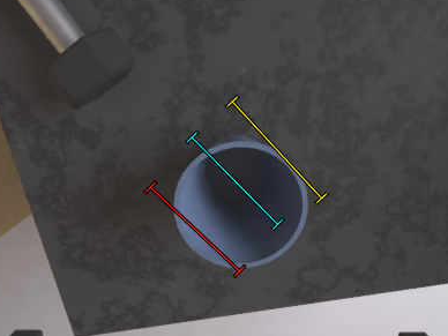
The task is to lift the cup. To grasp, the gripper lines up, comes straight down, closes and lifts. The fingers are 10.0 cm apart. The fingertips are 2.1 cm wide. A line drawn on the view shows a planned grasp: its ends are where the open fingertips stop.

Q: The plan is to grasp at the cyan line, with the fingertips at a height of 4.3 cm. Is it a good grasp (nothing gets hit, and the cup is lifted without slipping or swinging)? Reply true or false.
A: true
